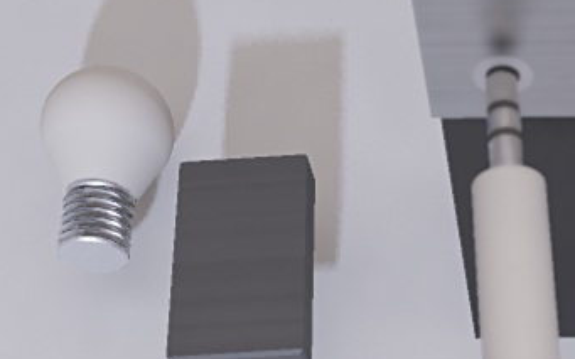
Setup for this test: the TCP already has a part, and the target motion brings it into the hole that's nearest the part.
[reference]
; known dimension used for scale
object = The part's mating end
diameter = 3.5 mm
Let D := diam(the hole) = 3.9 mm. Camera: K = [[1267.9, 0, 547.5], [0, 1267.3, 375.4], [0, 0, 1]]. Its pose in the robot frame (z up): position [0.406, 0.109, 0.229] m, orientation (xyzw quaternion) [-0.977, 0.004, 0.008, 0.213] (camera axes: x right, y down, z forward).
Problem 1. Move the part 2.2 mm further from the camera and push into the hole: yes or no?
No. Tilt the part's rear end 4° to the left, pivoting on its leading end. Then make that move, and push it straight in.
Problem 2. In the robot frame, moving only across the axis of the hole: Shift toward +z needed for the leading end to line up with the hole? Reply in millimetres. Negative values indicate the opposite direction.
-2.3
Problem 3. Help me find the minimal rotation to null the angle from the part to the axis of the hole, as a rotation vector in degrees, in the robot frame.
[0, 0, -4]
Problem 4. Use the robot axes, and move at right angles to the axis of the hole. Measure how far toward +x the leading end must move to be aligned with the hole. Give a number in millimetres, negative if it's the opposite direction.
0.1
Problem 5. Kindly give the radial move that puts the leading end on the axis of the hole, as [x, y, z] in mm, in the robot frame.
[0.1, 0.0, -2.3]
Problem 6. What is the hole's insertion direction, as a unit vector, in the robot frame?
[0.00, 1.00, 0.00]
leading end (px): (500, 78)
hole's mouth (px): (503, 75)
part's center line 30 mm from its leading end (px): (518, 322)
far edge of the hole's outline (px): (502, 86)
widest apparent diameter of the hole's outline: 35 px
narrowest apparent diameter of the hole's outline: 22 px
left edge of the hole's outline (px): (485, 75)
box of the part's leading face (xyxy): [489, 71, 512, 85]
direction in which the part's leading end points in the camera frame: [-0.07, -0.91, 0.42]
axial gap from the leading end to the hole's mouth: 2.1 mm
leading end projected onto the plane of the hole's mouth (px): (501, 62)
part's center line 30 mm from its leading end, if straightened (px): (497, 323)
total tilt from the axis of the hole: 4°
